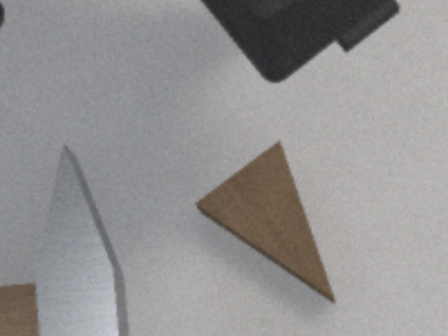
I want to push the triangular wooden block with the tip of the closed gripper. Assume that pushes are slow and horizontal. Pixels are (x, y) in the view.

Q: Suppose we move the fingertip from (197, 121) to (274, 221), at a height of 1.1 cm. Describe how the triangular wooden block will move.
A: It slides along with almost no turn.
